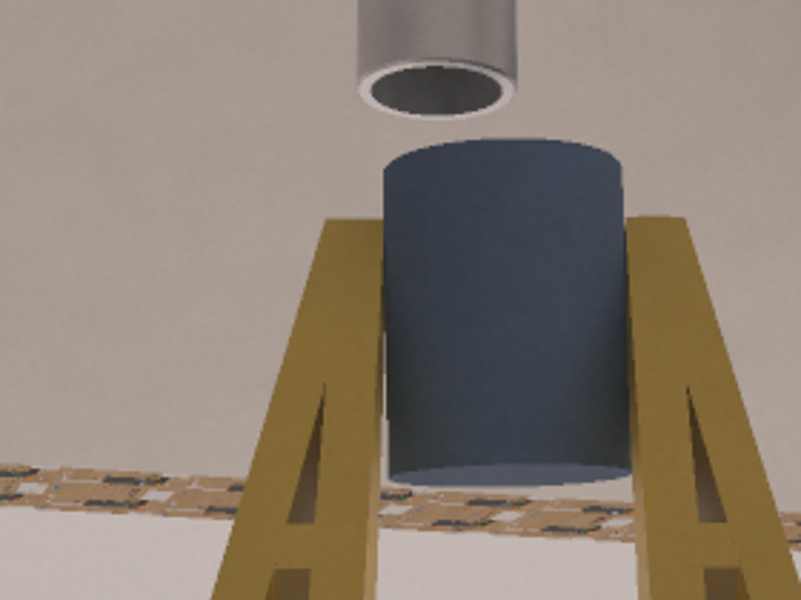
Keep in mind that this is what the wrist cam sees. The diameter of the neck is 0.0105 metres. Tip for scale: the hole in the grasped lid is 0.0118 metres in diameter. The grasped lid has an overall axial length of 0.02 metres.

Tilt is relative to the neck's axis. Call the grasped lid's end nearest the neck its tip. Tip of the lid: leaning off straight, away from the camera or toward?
Toward
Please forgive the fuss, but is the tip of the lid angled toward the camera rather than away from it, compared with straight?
Yes
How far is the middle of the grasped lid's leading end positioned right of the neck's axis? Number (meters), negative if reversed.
0.004
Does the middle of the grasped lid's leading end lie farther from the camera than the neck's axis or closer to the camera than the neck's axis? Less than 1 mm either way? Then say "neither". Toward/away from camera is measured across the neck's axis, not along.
neither
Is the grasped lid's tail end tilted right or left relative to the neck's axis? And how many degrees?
Right, 1 degree
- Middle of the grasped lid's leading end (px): (502, 167)
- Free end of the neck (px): (436, 91)
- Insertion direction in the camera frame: [0.00, -0.97, 0.26]
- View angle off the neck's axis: 68 degrees
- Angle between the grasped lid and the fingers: 31 degrees
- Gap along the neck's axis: 0.005 m
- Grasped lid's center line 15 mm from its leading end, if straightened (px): (502, 395)
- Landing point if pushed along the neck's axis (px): (501, 90)
